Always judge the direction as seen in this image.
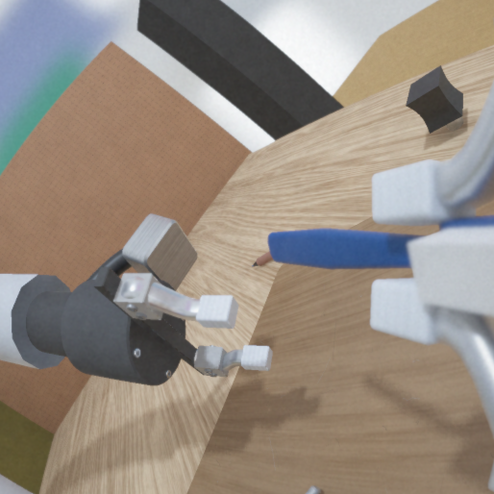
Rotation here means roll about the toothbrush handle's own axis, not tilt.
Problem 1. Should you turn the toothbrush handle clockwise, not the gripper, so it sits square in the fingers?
Yes
